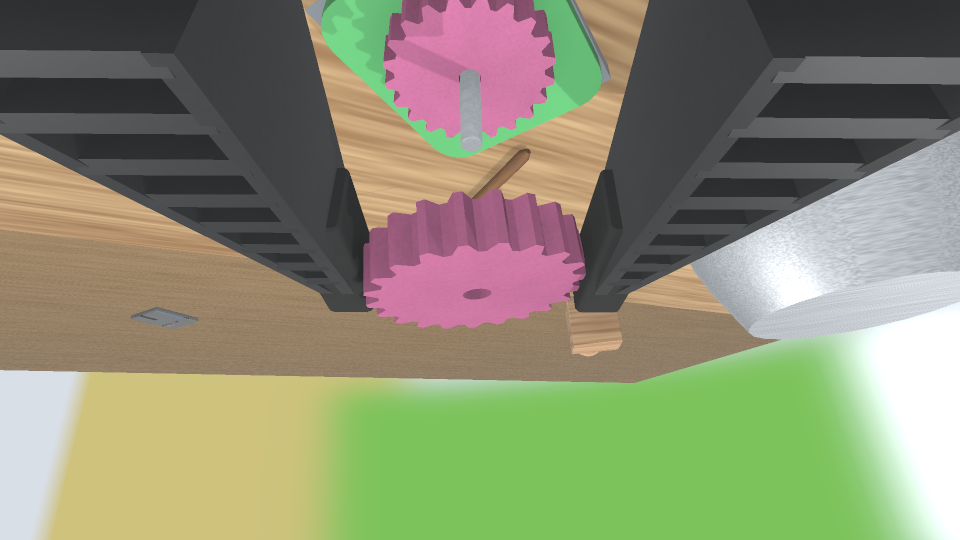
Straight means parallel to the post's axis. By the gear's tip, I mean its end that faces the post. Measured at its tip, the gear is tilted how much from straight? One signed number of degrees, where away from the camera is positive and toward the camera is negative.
-5°
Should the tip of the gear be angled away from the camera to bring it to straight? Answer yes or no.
yes
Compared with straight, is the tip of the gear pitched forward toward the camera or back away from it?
The tip is pitched forward toward the camera.
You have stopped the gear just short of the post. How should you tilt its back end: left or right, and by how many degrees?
Left, 5°
